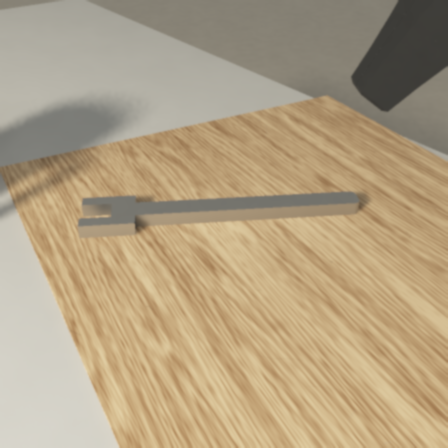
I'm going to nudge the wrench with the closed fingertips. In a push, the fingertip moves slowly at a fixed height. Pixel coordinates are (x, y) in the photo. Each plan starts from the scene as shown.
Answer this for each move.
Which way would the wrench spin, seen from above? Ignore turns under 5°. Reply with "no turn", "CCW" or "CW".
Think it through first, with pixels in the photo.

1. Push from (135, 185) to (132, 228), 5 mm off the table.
Center of mass: (209, 210)
Looking along the push, its line passes 52 mm right of the center of mass.
Pushing on the right turns it counterclockwise.
Answer: CCW

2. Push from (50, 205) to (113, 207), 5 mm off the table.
Center of mass: (209, 210)
The line of the push goes through the center of mass.
That leaves almost no lever to turn it.
Answer: no turn

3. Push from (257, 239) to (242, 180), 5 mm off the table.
Center of mass: (209, 210)
Looking along the push, its line passes 29 mm right of the center of mass.
Pushing on the right turns it counterclockwise.
Answer: CCW

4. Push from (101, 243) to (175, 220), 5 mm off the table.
Center of mass: (209, 210)
The line of the push goes through the center of mass.
That leaves almost no lever to turn it.
Answer: no turn

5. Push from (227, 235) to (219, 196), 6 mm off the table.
Center of mass: (209, 210)
Looking along the push, its line passes 9 mm right of the center of mass.
Pushing on the right turns it counterclockwise.
Answer: CCW
